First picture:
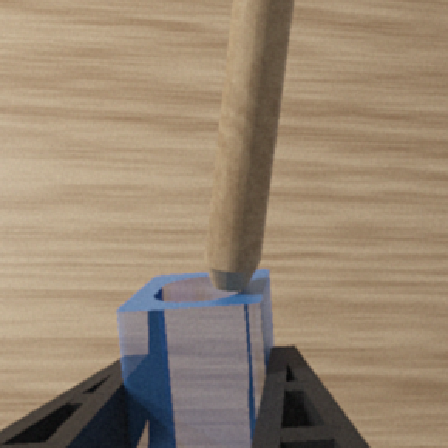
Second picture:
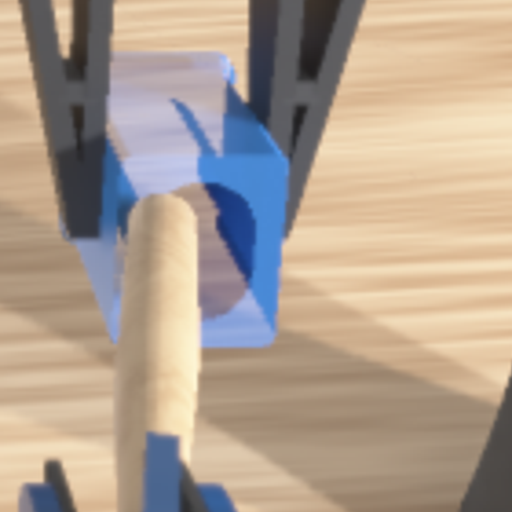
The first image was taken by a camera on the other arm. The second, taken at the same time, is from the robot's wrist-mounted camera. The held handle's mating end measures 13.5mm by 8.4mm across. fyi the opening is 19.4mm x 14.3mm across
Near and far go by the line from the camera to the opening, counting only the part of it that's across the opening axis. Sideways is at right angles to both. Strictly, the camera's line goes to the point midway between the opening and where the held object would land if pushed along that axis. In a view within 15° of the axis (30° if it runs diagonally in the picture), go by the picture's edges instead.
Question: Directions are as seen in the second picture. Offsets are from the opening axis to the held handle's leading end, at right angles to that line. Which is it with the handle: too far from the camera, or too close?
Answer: Too close to the camera, 4.9 mm.
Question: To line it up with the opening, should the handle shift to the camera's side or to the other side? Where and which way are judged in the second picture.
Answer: the other side
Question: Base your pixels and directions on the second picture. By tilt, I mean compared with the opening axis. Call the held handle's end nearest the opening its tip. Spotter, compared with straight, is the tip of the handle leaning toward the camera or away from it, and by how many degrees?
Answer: Away from the camera, 10°
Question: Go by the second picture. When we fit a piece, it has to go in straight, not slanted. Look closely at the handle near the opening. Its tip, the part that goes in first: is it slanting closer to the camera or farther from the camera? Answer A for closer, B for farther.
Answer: B
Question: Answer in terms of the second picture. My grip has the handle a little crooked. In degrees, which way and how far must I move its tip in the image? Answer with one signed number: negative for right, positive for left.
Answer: 8°
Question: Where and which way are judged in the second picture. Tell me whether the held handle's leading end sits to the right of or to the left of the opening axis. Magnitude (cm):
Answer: left, 0.33 cm
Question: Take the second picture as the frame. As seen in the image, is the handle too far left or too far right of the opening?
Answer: Too far left
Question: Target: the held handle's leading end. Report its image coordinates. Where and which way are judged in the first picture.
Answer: (230, 283)
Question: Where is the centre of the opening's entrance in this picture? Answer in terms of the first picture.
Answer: (201, 287)
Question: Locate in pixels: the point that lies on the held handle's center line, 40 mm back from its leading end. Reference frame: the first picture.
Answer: (261, 27)
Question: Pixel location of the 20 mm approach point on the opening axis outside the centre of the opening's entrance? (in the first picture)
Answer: (191, 166)
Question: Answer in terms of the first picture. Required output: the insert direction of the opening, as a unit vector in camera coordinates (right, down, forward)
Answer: [0.06, 0.99, 0.12]
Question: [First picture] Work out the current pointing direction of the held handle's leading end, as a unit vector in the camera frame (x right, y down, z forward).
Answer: [-0.14, 0.97, 0.20]
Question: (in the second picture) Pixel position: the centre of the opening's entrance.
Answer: (198, 252)
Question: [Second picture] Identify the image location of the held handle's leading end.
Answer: (160, 235)
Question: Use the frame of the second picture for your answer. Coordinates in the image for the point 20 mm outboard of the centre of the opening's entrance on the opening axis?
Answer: (233, 320)
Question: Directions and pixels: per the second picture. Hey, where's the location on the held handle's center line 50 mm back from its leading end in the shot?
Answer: (155, 380)
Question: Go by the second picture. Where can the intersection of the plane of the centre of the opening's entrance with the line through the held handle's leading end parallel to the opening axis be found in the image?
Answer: (159, 232)
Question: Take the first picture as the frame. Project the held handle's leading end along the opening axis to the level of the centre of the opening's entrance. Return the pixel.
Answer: (230, 289)
